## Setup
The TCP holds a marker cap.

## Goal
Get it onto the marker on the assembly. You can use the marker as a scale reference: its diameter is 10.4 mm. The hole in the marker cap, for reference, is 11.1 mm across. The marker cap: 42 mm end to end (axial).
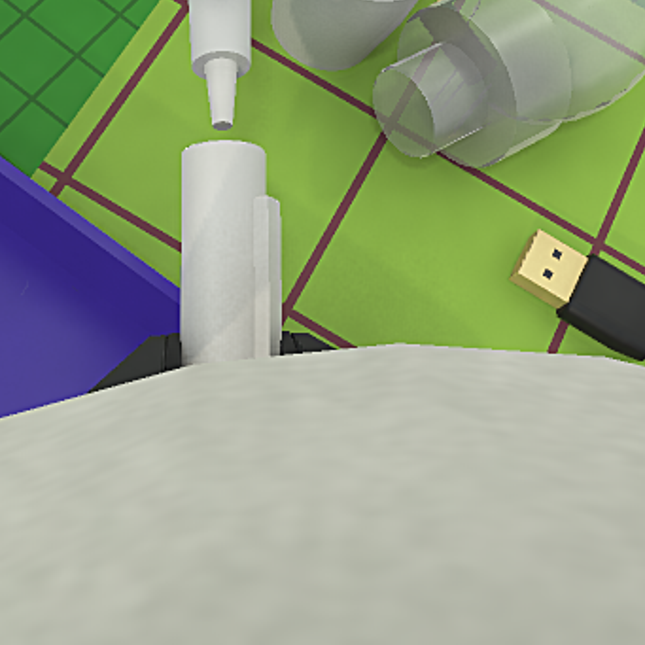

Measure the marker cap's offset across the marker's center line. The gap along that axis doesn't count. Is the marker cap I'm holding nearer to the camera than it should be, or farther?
It's farther than it should be.
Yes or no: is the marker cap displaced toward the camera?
No
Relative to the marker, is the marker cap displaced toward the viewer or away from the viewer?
Away from the viewer
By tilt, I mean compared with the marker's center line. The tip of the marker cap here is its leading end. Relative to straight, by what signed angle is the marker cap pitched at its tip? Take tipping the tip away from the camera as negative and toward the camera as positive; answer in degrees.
+9°
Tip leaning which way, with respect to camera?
Toward the camera.
